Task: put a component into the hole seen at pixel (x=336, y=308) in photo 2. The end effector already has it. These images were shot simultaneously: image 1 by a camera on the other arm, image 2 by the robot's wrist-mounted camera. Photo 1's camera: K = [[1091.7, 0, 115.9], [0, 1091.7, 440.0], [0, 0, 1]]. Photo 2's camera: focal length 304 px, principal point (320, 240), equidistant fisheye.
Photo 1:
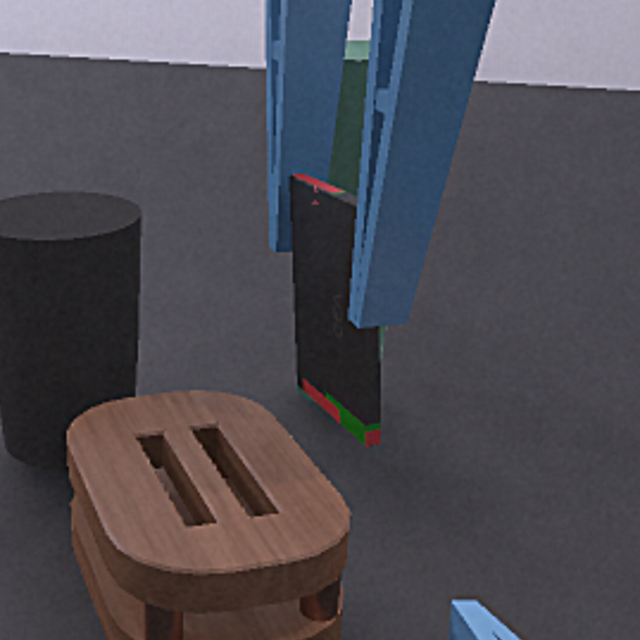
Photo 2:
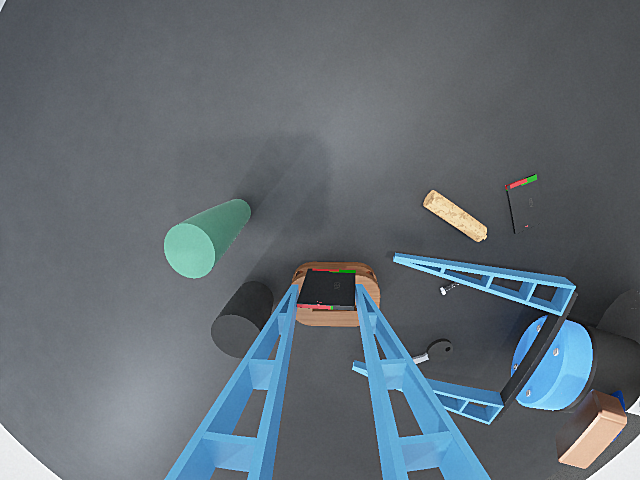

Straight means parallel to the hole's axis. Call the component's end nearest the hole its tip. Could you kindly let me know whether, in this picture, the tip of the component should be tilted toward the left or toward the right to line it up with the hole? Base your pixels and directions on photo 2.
The tip should be tilted toward the left.
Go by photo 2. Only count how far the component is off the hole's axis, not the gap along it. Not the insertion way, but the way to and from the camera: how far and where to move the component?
25 mm farther from the camera
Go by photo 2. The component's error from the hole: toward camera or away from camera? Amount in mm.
Toward camera, 25 mm.
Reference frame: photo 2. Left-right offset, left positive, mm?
3 mm
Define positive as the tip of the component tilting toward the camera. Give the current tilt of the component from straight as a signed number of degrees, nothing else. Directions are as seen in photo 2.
4
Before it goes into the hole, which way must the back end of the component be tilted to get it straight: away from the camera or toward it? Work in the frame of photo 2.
The back end must be tilted 4° toward the camera.
